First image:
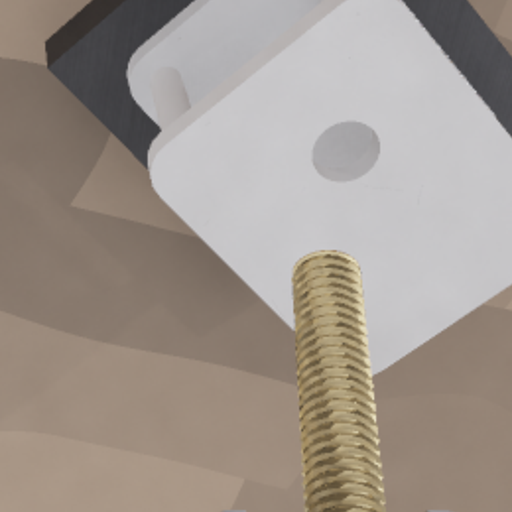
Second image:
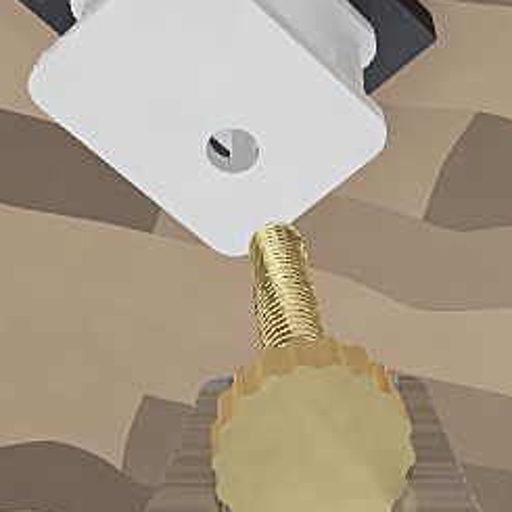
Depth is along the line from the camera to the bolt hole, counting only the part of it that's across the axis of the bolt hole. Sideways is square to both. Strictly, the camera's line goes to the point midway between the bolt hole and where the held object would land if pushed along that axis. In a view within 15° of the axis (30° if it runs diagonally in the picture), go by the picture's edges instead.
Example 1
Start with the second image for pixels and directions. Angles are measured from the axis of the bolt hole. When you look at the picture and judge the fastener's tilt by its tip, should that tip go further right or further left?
The tip should go further right.

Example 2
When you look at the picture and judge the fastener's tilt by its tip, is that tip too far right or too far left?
The tip is too far left.

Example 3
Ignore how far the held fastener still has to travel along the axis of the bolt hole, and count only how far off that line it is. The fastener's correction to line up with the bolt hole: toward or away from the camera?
Away

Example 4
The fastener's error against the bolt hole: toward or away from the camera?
Toward

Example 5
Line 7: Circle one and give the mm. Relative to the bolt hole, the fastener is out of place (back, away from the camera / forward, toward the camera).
Forward, toward the camera, 2.9 mm

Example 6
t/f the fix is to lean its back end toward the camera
false

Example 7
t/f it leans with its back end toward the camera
true

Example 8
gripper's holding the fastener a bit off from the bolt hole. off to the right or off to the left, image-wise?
to the right

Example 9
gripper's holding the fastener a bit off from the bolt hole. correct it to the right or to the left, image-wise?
to the left
